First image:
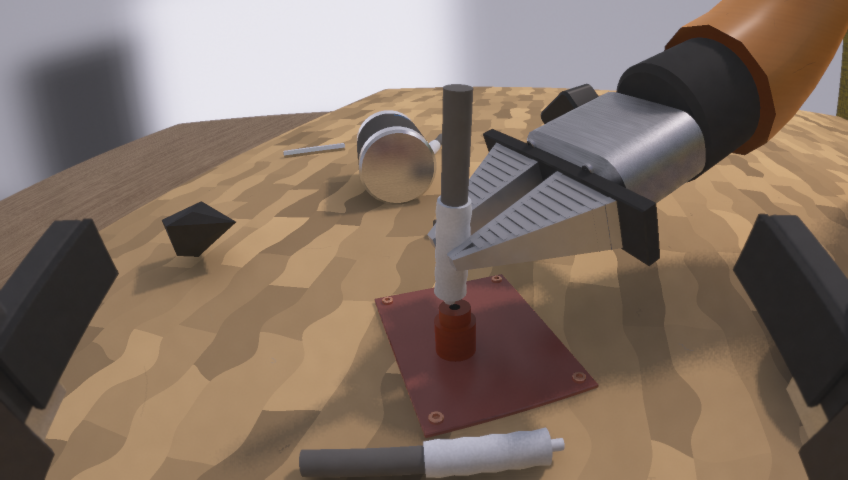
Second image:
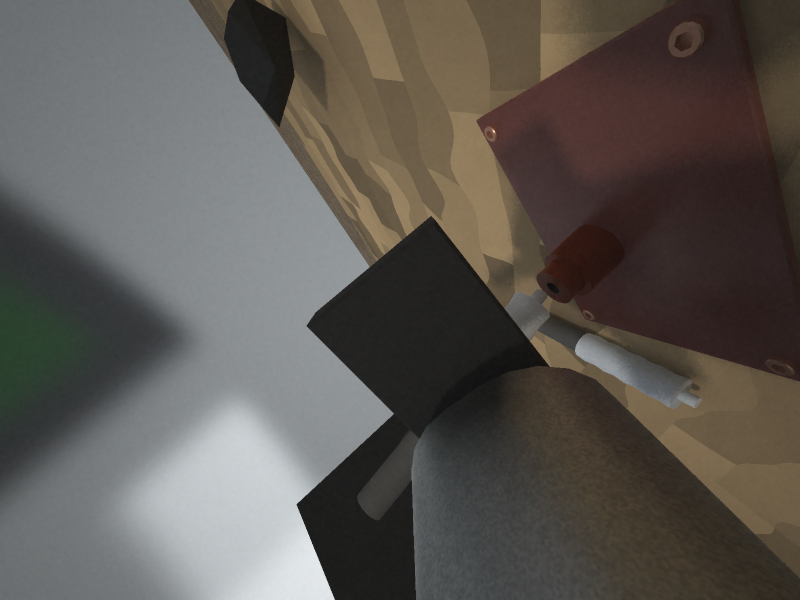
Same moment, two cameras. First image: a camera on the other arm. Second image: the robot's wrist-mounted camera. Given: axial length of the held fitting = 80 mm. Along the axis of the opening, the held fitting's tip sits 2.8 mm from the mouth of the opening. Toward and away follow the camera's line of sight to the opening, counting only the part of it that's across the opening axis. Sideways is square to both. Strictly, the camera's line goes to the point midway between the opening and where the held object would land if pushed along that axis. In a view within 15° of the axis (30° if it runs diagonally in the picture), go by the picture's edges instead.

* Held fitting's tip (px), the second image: (541, 292)
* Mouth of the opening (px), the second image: (552, 288)
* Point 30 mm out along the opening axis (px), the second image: (481, 355)
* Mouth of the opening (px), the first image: (454, 307)
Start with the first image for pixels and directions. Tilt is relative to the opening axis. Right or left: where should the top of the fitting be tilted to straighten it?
left
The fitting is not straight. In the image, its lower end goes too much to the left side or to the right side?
left
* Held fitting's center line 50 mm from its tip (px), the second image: (436, 423)
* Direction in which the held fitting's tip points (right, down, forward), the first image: [0.00, 0.84, 0.54]
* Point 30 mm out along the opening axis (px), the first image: (452, 234)
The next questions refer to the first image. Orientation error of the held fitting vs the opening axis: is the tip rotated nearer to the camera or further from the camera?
Further
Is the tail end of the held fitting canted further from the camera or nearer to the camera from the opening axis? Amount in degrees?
Nearer, 7°
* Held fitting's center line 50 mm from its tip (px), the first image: (455, 179)
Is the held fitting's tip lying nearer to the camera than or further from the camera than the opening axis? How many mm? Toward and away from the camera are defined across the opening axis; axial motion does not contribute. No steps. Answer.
0 mm
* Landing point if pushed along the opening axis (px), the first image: (450, 307)
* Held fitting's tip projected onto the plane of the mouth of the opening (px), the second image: (548, 286)
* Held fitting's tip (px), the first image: (449, 301)
